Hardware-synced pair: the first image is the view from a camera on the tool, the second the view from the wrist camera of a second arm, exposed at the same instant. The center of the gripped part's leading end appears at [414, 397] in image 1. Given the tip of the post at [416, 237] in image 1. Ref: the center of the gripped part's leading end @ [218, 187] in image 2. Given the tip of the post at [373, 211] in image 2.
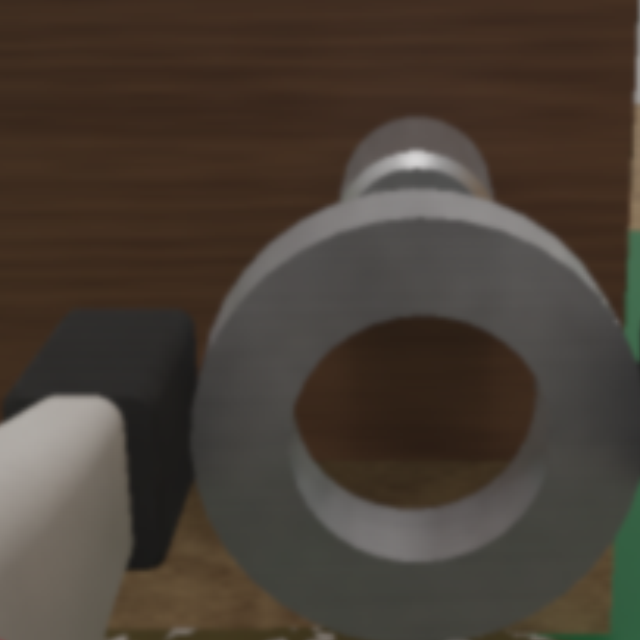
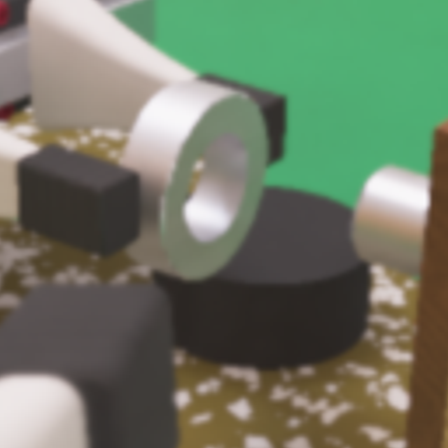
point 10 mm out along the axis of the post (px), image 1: [416, 264]
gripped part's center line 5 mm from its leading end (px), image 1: [417, 420]
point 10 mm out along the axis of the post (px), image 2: [323, 195]
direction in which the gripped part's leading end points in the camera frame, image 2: [0.90, 0.30, -0.31]
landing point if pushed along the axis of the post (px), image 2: [372, 238]
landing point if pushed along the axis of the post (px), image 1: [415, 286]

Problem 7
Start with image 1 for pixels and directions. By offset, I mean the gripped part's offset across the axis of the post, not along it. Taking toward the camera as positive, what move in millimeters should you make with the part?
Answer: 5.1 mm

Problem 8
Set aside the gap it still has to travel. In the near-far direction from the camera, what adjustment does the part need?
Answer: Move it nearer the camera.

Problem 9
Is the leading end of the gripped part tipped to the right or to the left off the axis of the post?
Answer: left

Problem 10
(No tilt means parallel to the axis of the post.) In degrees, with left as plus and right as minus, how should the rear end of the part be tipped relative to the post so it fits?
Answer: +2.8°
